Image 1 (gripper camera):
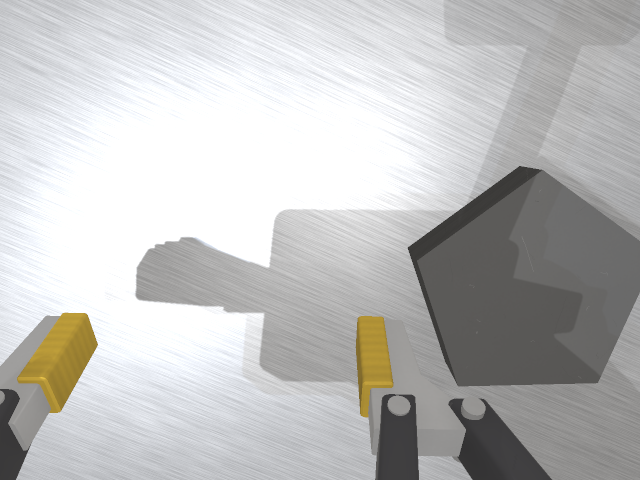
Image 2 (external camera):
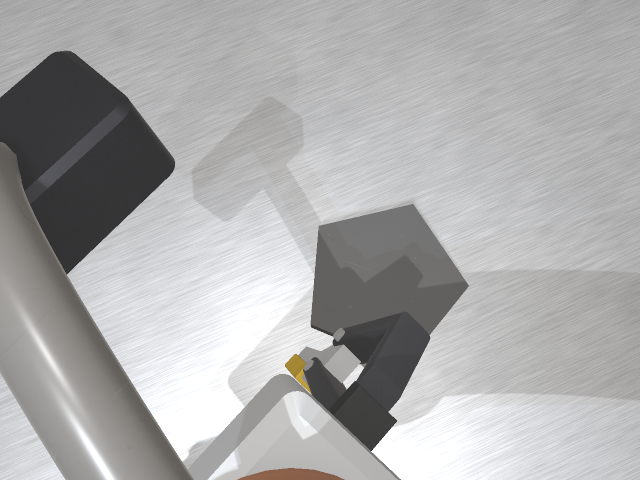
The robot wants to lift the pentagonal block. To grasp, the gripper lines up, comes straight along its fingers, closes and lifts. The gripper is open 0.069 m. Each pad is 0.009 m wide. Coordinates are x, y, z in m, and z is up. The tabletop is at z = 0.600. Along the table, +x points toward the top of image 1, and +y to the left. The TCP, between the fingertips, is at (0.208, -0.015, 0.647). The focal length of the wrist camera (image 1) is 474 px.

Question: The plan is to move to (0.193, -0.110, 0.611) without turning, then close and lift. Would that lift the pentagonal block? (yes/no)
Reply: yes

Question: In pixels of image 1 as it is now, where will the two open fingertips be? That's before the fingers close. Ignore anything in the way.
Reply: (426, 329) and (629, 332)

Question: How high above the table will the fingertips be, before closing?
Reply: 0.011 m
